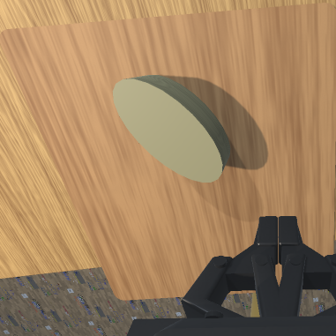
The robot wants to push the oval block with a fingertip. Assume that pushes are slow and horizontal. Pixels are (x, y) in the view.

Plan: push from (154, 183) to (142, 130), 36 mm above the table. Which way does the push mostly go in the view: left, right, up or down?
up

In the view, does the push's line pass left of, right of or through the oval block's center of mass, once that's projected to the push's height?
Left of it

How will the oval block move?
It slides, and turns clockwise by about 25° (seen from above).
